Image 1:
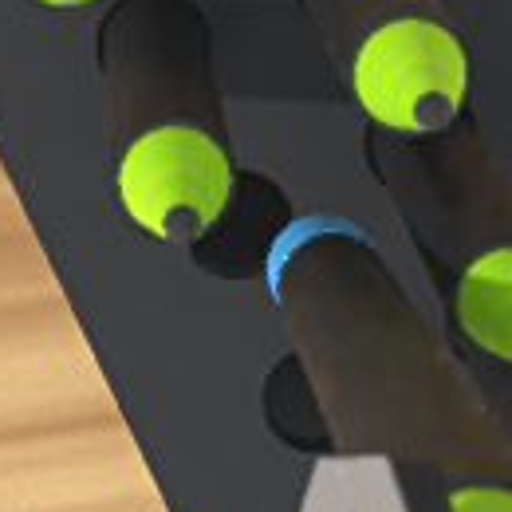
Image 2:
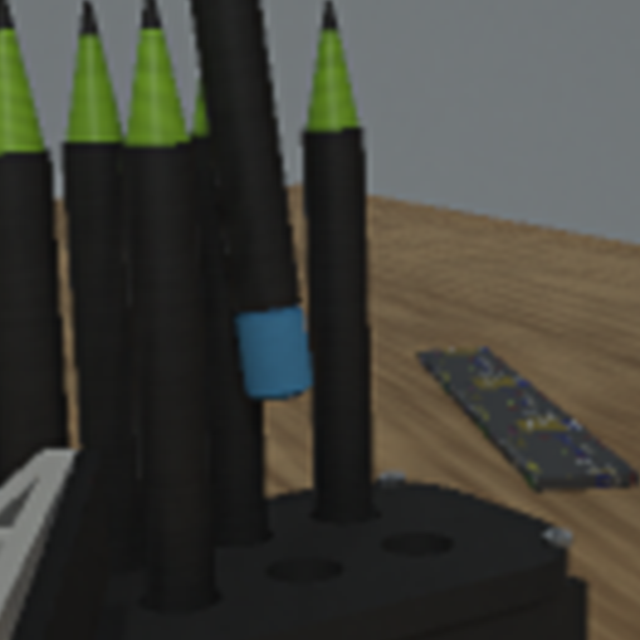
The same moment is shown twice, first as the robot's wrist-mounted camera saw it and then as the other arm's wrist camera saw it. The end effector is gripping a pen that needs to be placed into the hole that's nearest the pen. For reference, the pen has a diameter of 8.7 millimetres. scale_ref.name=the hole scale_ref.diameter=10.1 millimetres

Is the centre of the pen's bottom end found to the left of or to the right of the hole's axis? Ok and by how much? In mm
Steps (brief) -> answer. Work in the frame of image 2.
Leading end at (280, 394), hole at (304, 570)
Gap along the axis ≈ 21.7 mm
Pushed straight in, it lands at (286, 557)
Its miss has a component of 17.2 px to the left
Scale that way ≈ 7.77 px/mm
Offset = 17.2 / 7.77 = 2.2 mm
Final answer: Left, 2.2 mm
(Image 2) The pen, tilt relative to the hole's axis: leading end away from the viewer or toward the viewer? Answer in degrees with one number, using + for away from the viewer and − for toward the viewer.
1
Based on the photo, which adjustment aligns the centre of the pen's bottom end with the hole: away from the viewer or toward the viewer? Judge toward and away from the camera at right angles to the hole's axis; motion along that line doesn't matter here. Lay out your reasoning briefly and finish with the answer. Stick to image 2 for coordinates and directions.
Image 2: leading end at (280, 394), hole at (304, 570)
Image 1: leading end at (320, 266), hole at (237, 225)
Let g be the gap along the axis, d the offset away from image 2's camera, and s the offset to the right in image 2
s ≈ -2.2 mm
In image 2 it looks 22.3 mm out along the axis: 0.95 g + 0.32 d = 22.3
In image 1 it looks 5.8 mm across the axis (right is positive): 0.94 d - 0.33 s = 5.8
Solving: g = 21.7 mm, d = 5.4 mm
Final answer: Toward
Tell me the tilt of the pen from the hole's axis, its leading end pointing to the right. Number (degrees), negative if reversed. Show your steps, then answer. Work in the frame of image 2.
Leading end at (280, 394)
30 mm back along its center line: (247, 161)
If it were straight, that would be at (271, 159)
The difference has a component of 23.7 px to the left
At about 8.03 px/mm, that's 23.7 / 8.03 = 3.0 mm
Its tail end leans asin(3.0 / 30) = 6° that way, so its leading end points to the right
Final answer: 6
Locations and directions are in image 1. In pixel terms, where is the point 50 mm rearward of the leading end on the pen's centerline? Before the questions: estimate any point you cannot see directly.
(381, 379)
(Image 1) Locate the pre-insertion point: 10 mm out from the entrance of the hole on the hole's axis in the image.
(243, 252)
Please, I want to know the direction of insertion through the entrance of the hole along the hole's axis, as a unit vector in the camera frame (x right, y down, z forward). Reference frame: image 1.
[0.01, -0.23, 0.97]
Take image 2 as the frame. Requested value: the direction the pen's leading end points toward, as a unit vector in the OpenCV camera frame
[0.14, 0.97, 0.18]
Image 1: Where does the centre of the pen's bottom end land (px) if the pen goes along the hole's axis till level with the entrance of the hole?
(300, 206)
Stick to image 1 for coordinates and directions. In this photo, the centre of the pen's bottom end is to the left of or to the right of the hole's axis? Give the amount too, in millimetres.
Right, 5.5 mm
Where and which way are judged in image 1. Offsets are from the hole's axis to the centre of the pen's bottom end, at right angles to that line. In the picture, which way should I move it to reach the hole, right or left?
left
